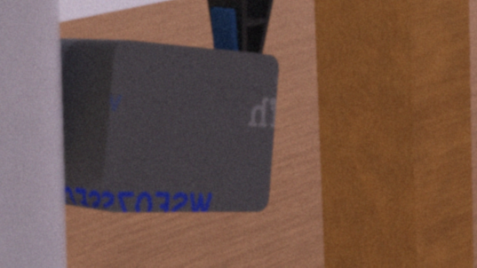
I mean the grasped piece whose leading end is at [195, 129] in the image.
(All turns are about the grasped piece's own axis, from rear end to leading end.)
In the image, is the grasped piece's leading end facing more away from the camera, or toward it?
toward

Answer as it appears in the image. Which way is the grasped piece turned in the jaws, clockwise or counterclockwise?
clockwise

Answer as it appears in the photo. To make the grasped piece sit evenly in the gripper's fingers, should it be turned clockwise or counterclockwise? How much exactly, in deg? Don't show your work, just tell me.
counterclockwise, 15 deg

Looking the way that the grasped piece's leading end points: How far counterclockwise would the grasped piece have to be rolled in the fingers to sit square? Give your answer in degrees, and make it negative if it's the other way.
-15

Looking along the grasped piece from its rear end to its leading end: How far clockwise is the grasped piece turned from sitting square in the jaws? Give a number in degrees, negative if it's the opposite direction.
-15
